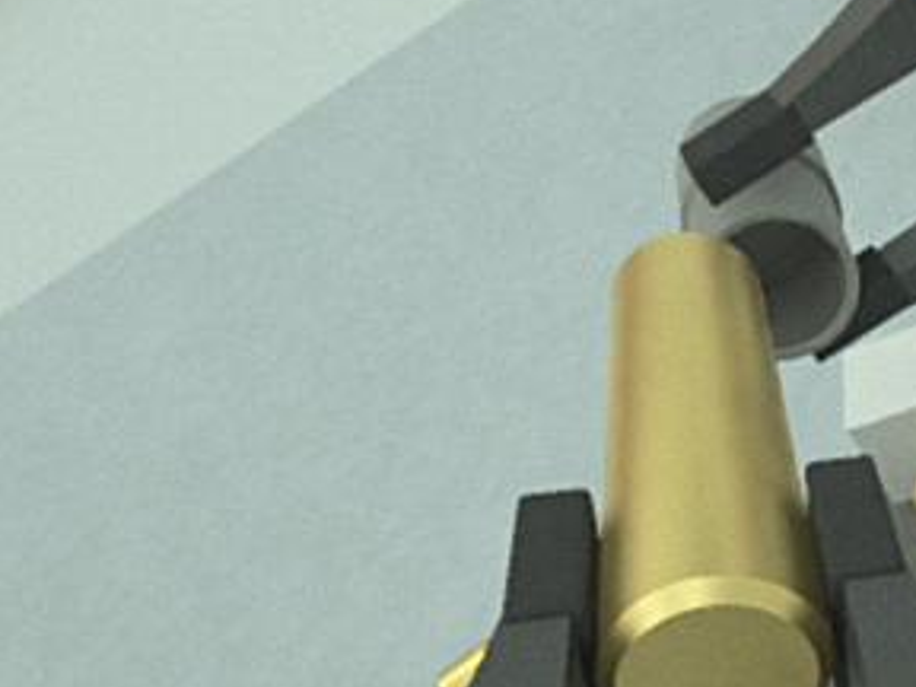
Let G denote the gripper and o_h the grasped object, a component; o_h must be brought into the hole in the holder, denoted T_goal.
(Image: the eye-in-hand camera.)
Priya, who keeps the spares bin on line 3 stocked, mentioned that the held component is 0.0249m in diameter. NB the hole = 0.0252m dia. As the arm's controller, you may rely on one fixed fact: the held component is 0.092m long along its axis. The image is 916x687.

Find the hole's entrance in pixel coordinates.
(777, 289)
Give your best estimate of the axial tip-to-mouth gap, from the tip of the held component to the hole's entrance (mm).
10.5
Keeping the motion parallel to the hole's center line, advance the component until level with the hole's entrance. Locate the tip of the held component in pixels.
(684, 271)
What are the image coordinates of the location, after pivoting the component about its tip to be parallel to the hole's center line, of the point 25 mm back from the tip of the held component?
(692, 369)
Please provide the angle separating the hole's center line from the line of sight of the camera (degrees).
25.7
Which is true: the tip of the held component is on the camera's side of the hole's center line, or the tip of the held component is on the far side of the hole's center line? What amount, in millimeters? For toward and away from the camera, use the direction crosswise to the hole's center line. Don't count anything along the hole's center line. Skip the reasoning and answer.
5.9 mm to the camera's side
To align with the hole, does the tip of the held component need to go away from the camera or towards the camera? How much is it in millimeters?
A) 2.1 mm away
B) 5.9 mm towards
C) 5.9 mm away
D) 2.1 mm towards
C
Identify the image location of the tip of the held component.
(687, 297)
